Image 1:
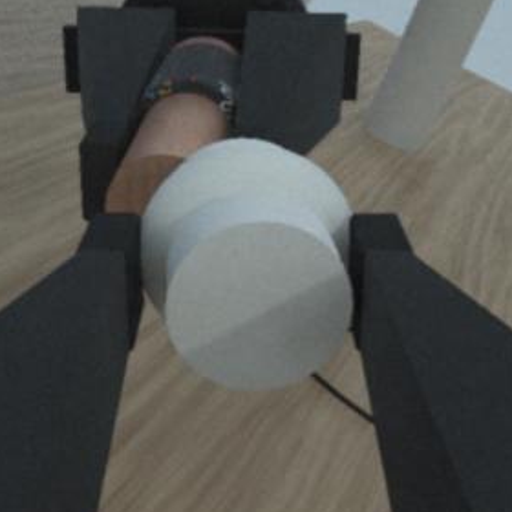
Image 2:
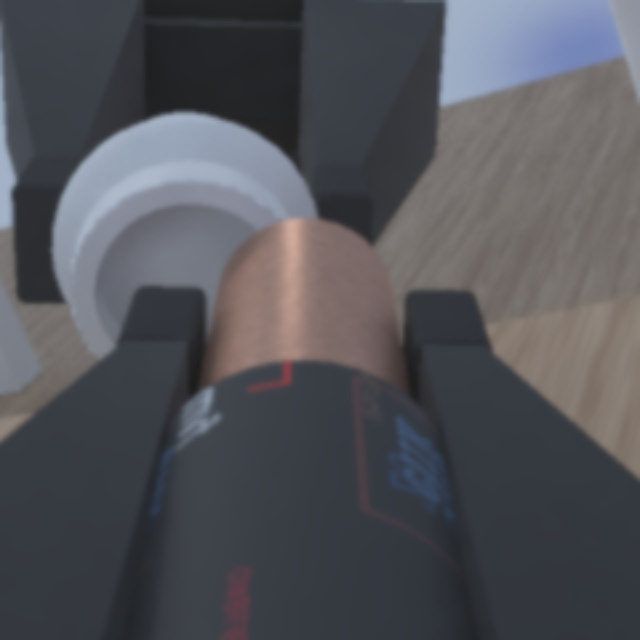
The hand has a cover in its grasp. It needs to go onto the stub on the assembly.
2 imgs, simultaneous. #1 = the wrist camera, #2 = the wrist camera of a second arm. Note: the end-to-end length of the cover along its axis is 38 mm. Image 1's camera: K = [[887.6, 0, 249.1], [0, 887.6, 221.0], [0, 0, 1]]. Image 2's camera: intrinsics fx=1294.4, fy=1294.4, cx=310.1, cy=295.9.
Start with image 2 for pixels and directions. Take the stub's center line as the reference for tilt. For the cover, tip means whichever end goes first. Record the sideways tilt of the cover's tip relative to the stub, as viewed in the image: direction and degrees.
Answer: Right, 6.0°

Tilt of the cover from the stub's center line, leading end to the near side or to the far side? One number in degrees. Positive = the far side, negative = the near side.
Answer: 0.1

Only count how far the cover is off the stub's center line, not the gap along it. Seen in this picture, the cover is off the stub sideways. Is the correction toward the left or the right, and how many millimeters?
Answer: Toward the right, 14.3 mm
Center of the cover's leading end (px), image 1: [241, 216]
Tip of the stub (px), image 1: [164, 210]
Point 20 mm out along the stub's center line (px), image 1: [150, 254]
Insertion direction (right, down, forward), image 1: [0.02, -0.37, 0.93]
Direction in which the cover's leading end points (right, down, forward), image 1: [-0.08, -0.36, 0.93]
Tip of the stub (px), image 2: [305, 302]
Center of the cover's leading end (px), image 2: [190, 293]
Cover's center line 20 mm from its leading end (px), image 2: [187, 239]
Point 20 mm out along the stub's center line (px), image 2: [305, 249]
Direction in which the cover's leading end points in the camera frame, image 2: [0.10, 0.38, -0.92]
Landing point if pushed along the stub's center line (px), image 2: [188, 300]
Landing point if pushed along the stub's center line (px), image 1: [241, 212]

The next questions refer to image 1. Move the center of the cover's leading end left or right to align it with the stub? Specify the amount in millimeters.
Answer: 14.1 mm left

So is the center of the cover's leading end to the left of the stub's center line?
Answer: No
